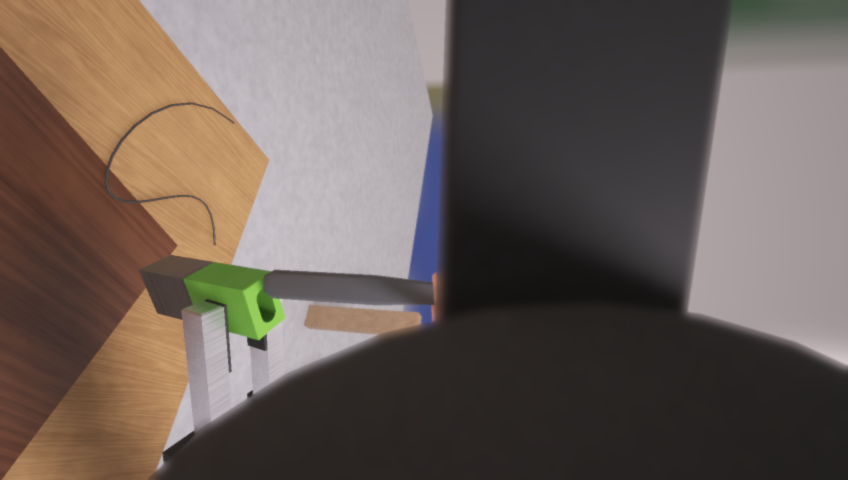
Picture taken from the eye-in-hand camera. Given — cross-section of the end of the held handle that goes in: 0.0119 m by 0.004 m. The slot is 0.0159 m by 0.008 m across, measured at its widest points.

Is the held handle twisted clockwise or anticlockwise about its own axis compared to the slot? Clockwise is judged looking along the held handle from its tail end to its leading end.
Clockwise
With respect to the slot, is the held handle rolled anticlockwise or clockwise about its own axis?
Clockwise
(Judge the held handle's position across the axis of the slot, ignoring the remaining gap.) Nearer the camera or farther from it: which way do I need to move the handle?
Farther from it.
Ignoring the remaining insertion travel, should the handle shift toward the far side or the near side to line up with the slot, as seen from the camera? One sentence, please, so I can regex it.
It should shift toward the far side.
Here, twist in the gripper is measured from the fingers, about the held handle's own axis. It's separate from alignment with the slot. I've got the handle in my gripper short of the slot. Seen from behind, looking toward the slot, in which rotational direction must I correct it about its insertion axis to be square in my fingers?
Counter-clockwise
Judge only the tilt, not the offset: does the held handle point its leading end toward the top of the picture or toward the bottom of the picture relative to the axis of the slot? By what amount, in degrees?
Down, 6.6°
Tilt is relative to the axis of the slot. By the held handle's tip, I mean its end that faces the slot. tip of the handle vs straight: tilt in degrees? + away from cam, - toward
-13.6°
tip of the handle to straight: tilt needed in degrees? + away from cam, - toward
+13.6°
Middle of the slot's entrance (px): [266, 305]
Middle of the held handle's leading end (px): [265, 283]
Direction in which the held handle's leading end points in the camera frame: [-0.99, -0.04, 0.16]
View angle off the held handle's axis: 59.4°
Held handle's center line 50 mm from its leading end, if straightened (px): [368, 302]
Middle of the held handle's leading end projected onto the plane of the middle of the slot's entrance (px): [261, 282]
